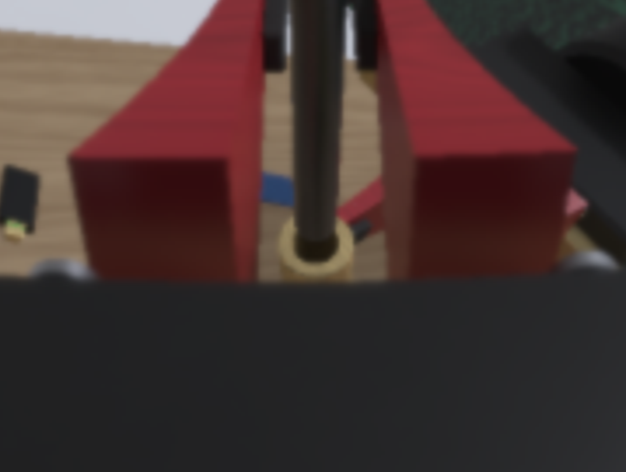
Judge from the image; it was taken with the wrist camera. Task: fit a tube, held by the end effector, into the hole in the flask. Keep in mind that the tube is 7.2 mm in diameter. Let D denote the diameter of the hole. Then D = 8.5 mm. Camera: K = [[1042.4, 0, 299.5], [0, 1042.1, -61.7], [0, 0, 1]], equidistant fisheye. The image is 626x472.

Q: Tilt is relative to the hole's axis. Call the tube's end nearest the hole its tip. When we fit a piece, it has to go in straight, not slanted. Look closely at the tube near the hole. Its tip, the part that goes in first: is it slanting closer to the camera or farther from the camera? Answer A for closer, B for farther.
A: A
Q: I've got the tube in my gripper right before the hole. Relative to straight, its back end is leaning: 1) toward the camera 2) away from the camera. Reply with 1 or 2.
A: 2
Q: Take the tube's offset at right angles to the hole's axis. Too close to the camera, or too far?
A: Too close.
